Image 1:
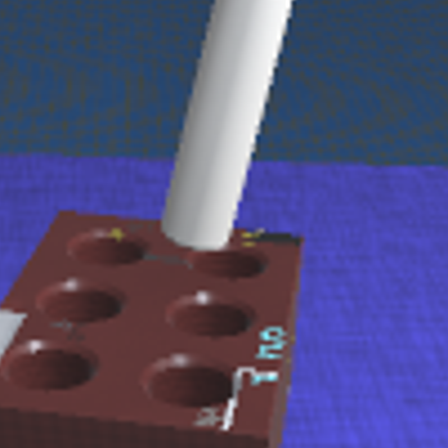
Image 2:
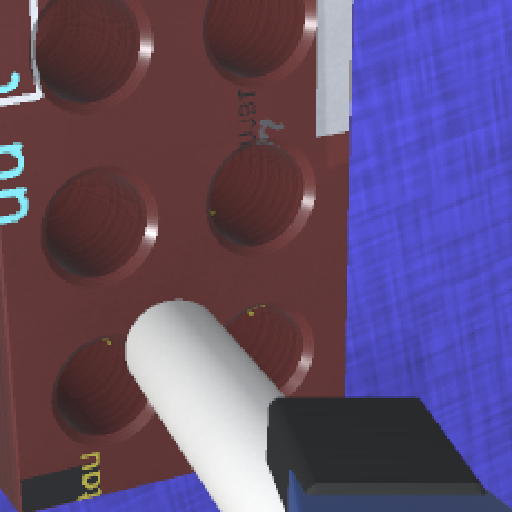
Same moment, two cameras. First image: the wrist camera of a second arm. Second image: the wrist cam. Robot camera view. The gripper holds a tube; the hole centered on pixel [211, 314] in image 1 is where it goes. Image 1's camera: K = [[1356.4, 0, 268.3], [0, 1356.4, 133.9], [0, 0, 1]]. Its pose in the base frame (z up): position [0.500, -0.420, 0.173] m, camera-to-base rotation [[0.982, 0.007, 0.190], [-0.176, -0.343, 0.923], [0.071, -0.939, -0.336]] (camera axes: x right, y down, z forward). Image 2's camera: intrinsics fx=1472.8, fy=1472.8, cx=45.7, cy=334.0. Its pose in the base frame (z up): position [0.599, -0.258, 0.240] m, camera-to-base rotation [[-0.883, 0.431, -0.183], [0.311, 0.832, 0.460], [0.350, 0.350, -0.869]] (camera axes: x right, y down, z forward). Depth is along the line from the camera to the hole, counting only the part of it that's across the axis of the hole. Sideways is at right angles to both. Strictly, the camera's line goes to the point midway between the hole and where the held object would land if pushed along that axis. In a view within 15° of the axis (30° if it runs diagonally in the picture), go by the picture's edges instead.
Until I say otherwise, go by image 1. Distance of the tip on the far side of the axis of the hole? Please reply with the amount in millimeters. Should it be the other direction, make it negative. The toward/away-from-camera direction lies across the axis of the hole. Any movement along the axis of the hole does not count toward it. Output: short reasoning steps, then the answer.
Image 1: tip at (193, 234), hole at (211, 314)
Image 2: tip at (172, 345), hole at (100, 228)
Let g be the gap along the axis, d the offset away from image 1's camera, and s the offset to the right in image 1
s ≈ -4.9 mm
In image 1 it looks 17.5 mm out along the axis: 0.89 g + 0.46 d = 17.5
In image 2 it looks 7.8 mm across the axis (down is positive): 0.64 d + 0.77 s = 7.8
Solving: g = 10.3 mm, d = 18.1 mm
=> 18.1
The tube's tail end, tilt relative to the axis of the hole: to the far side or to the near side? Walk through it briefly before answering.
If it were straight, the tube would be seen about 66° from end-on
It's seen about 62° from end-on
Its tail end leans 66 - 62 = 4° to the near side, so its tip points to the far side
=> Near side
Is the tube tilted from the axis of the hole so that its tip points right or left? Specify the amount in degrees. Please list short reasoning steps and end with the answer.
Tip at (193, 234)
50 mm back along its center line: (246, 27)
If it were straight, that would be at (206, 16)
The difference has a component of 40.3 px right
At about 4.79 px/mm, that's 40.3 / 4.79 = 8.4 mm
Its tail end leans asin(8.4 / 50) = 10° that way, so its tip points left
=> Left, 10°
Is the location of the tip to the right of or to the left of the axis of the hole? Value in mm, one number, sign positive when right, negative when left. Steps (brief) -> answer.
Tip at (193, 234), hole at (211, 314)
Gap along the axis ≈ 10.4 mm
Pushed straight in, it lands at (191, 276)
Its miss has a component of 22.2 px left
Scale that way ≈ 4.57 px/mm
Offset = 22.2 / 4.57 = 4.9 mm
=> -4.9
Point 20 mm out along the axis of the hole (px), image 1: (216, 228)
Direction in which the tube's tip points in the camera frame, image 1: [-0.24, 0.89, 0.39]
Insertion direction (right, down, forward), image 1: [-0.07, 0.94, 0.34]
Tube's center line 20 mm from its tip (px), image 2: (208, 392)
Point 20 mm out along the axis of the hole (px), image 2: (153, 268)
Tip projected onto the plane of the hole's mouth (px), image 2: (145, 322)
